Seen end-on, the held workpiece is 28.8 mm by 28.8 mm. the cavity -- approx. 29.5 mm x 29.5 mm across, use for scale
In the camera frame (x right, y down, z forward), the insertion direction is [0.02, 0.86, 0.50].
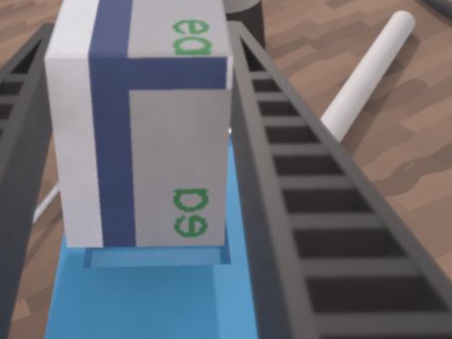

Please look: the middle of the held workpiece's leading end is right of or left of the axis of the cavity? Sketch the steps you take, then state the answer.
Leading end at [147, 195], cavity at [157, 214]
Gap along the axis ≈ 10.1 mm
Pushed straight in, it lands at [149, 232]
Its miss has a component of 9.2 px left
Scale that way ≈ 4.66 px/mm
Offset = 9.2 / 4.66 = 2.0 mm
So: left
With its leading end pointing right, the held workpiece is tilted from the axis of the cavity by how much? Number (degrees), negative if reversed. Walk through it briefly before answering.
Leading end at [147, 195]
30 mm back along its center line: [143, 68]
If it were straight, that would be at [140, 68]
The difference has a component of 2.5 px right
At about 5.56 px/mm, that's 2.5 / 5.56 = 0.4 mm
Its rear end leans asin(0.4 / 30) = 1° that way, so its leading end points left
So: -1
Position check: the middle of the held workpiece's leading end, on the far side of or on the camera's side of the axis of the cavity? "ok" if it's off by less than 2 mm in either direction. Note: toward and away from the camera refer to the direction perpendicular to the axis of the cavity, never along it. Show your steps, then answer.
Leading end at [147, 195], cavity at [157, 214]
Gap along the axis ≈ 10.1 mm
Pushed straight in, it lands at [149, 232]
Its miss has a component of 17.6 px towards the camera
Scale that way ≈ 3.31 px/mm
Offset = 17.6 / 3.31 = 5.3 mm
So: camera's side
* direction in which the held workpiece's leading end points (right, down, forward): [0.00, 0.86, 0.50]
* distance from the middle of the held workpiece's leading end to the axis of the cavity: 5.7 mm
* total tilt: 1°
